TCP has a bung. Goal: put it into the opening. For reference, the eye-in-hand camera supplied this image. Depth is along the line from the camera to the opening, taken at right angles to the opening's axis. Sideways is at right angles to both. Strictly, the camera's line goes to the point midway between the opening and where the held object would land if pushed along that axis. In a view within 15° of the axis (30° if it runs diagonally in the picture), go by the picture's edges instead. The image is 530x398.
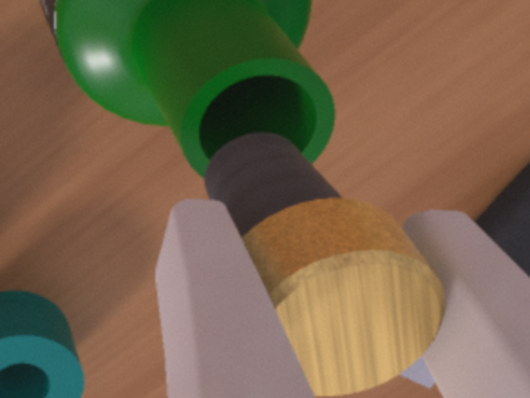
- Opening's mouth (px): [257, 126]
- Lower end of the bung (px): [251, 172]
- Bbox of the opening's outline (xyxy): [198, 75, 316, 175]
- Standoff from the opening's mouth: 10.1 mm
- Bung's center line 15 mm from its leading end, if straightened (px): [291, 237]
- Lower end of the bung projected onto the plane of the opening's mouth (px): [228, 134]
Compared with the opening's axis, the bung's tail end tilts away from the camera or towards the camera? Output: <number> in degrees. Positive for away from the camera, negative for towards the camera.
6
